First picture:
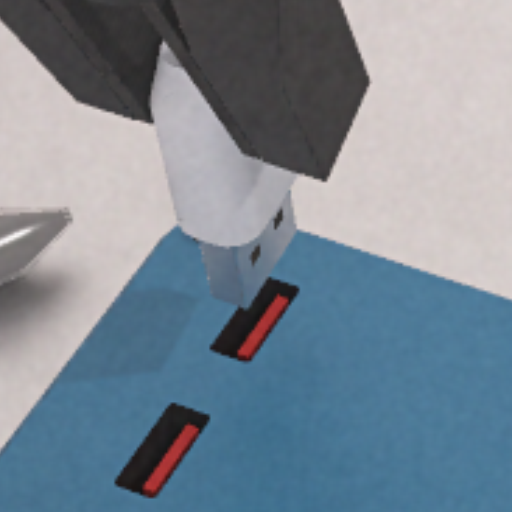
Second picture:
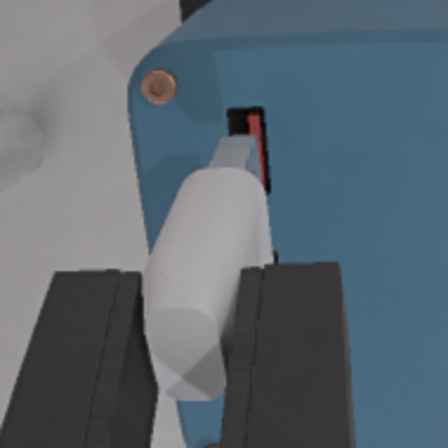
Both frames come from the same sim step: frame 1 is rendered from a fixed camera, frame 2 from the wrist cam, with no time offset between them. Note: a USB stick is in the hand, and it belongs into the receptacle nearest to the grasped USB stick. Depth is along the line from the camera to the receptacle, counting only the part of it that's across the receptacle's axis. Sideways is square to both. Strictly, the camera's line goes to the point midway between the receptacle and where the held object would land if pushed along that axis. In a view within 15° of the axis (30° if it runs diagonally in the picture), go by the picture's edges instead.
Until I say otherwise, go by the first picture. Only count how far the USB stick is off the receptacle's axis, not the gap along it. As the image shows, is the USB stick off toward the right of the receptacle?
Yes
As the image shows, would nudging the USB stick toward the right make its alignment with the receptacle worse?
Yes
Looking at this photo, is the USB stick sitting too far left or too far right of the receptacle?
It's sitting too far right.
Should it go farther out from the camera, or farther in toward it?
Farther out from the camera, 0.7 mm.
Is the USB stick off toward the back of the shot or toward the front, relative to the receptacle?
Toward the front
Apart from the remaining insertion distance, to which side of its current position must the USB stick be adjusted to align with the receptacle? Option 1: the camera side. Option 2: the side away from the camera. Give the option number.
2
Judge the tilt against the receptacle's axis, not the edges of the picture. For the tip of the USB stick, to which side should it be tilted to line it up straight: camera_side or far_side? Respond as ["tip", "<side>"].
["tip", "camera_side"]
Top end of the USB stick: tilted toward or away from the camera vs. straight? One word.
toward
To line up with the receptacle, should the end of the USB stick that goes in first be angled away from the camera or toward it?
toward
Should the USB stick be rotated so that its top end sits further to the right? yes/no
yes
